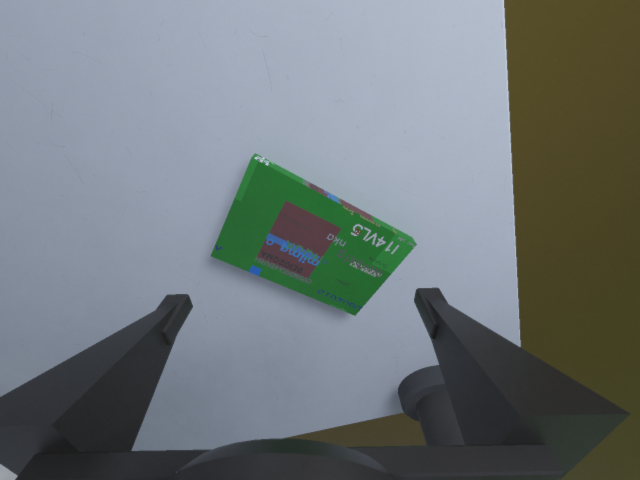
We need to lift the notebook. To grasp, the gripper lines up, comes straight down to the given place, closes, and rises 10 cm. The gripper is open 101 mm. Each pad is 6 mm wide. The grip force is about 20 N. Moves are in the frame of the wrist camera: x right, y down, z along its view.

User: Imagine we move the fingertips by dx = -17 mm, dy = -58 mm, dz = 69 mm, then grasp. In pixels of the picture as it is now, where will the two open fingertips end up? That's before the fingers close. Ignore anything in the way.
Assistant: [214, 197] and [355, 192]

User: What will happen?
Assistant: It slips out as the fingers close.

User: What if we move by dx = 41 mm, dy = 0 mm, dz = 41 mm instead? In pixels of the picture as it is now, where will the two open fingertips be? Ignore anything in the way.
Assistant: [290, 285] and [457, 280]

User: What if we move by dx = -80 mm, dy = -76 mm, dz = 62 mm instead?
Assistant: [120, 170] and [266, 165]

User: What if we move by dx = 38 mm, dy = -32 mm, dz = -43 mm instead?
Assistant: [250, 223] and [601, 213]

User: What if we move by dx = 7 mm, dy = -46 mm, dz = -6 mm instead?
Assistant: [202, 196] and [436, 189]

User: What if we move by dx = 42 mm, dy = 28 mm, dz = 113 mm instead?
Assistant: [301, 302] and [415, 299]

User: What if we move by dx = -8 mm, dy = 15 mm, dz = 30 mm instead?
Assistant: [204, 313] and [381, 309]

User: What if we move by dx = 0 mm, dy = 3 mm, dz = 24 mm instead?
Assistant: [213, 296] and [398, 291]

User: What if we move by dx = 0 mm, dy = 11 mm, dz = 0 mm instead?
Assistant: [191, 325] and [414, 319]
